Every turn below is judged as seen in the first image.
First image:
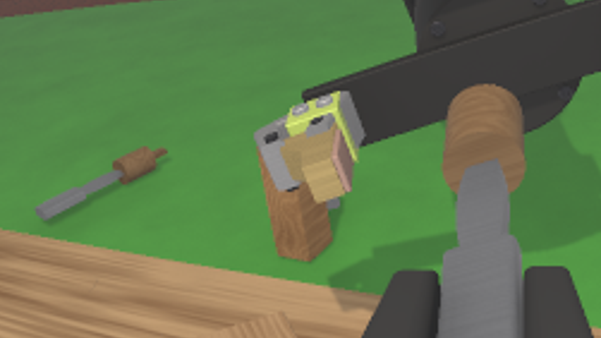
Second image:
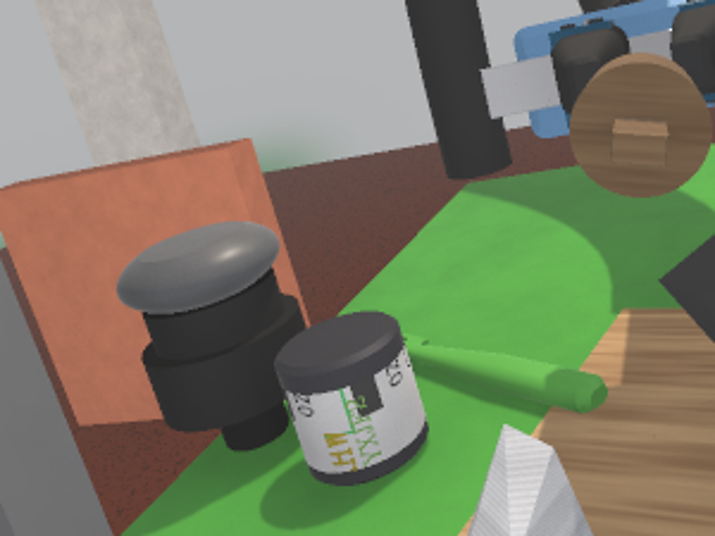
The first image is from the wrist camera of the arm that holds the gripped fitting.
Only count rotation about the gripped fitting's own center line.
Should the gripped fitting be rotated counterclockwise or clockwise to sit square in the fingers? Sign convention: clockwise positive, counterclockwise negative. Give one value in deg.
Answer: 15
